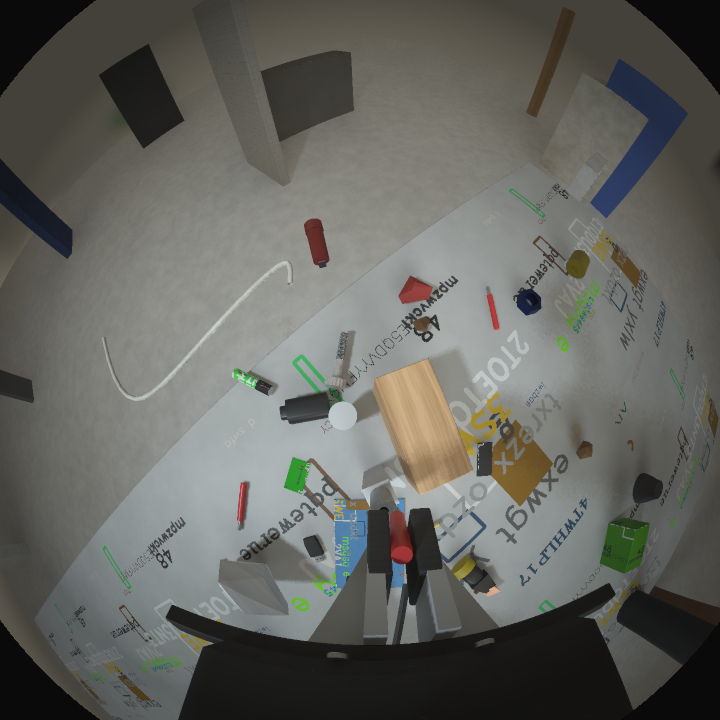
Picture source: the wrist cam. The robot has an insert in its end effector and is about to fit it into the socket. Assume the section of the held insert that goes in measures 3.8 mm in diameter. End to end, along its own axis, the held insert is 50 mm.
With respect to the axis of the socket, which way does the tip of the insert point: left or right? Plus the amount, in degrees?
right, 4°
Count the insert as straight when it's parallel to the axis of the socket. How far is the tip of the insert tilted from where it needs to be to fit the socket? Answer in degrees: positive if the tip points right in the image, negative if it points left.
+4°
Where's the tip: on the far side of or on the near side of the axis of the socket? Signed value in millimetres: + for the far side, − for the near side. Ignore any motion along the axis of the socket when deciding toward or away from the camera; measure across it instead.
-0.5
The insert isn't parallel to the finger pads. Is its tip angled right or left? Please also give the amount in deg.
right, 4°
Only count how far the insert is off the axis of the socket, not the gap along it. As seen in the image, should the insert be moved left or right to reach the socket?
Left
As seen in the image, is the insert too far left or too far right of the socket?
Too far right
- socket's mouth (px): (383,511)
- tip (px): (396,511)
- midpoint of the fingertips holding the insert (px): (396,531)
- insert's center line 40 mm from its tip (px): (400,543)
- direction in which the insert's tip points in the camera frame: [0.09, 0.28, 0.96]
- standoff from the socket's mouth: 8.3 mm
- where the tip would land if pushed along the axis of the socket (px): (394,507)
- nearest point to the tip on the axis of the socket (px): (384,515)
